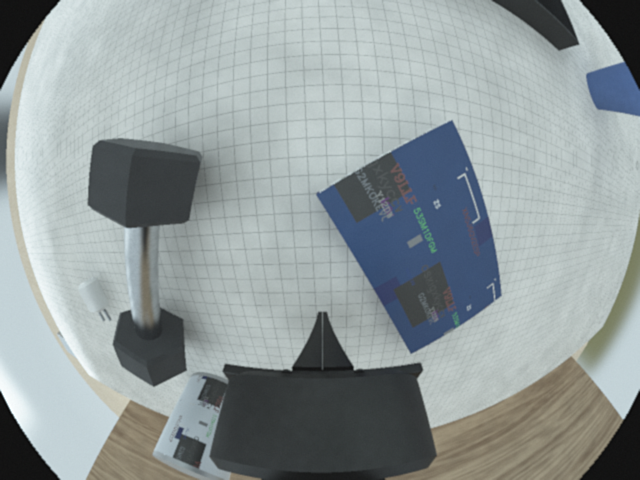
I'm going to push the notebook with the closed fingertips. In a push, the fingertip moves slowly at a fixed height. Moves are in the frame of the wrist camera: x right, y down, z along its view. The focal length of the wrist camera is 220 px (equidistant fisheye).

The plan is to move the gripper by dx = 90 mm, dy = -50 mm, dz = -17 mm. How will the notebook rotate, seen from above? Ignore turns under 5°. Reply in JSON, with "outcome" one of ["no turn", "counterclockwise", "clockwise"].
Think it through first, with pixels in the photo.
The push goes from (322, 314) to (456, 241).
In the photo, it goes mostly right.
The center of mass is at (434, 254).
The push's line passes through the center of mass.
Pushing right, through the center of mass, slides it with almost no turn.
Answer: {"outcome": "no turn"}

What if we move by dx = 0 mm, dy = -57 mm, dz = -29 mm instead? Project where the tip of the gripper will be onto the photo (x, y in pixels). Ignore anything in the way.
(323, 227)

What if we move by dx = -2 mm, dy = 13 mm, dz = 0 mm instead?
(320, 331)
